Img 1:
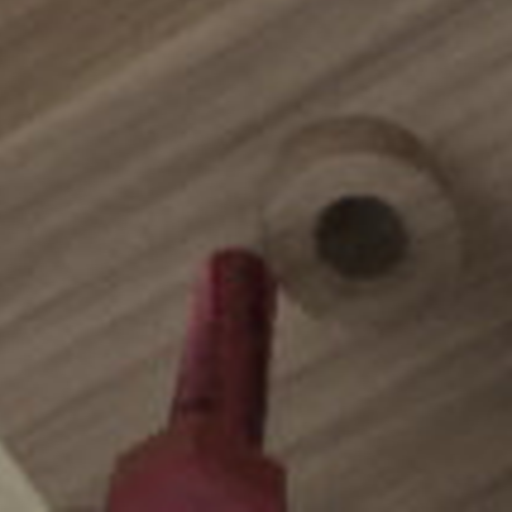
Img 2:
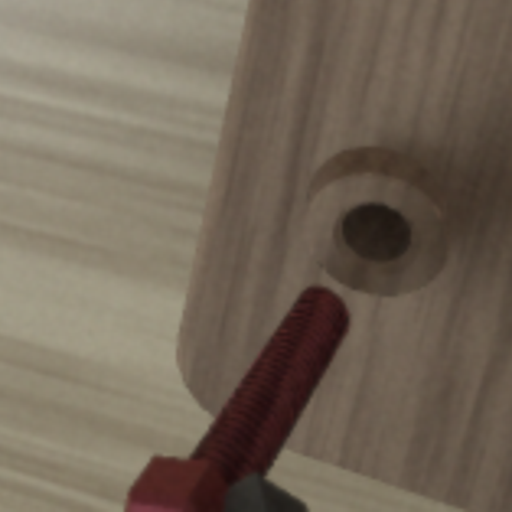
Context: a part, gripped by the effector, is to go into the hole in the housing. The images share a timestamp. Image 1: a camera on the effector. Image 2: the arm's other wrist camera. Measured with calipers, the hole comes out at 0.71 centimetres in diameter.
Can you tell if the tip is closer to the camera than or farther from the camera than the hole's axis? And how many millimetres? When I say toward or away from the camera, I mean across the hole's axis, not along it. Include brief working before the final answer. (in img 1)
Img 1: tip at (237, 286), hole at (362, 246)
Img 2: tip at (324, 311), hole at (376, 238)
Let g be the gap along the axis, d the offset away from img 1's camera, and s the offset to the right in img 1
s ≈ -9.5 mm
In img 1 it looks 1.5 mm out along the axis: 0.62 g + 0.78 d + 0.04 s = 1.5
In img 2 it looks -5.3 mm across the axis (right is positive): 0.78 d + 0.63 s = -5.3
Solving: g = 1.9 mm, d = 0.9 mm
So: Farther, 0.9 mm

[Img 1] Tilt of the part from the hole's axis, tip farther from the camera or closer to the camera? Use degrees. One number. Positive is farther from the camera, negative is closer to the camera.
18

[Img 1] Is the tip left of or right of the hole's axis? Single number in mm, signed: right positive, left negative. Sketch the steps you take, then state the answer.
Tip at (237, 286), hole at (362, 246)
Gap along the axis ≈ 2.1 mm
Pushed straight in, it lands at (236, 266)
Its miss has a component of 128.1 px left
Scale that way ≈ 13.47 px/mm
Offset = 128.1 / 13.47 = 9.5 mm
So: -9.5

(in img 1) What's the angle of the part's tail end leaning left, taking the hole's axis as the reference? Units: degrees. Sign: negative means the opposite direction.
4

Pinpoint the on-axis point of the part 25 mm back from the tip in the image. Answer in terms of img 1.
(210, 464)

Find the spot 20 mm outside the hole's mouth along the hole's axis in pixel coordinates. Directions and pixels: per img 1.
(405, 474)

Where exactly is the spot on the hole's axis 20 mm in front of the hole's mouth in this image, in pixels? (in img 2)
(377, 395)

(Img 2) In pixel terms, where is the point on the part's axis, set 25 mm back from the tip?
(224, 471)

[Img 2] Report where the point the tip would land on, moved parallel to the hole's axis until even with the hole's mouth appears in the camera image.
(325, 297)

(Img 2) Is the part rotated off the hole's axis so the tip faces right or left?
Right
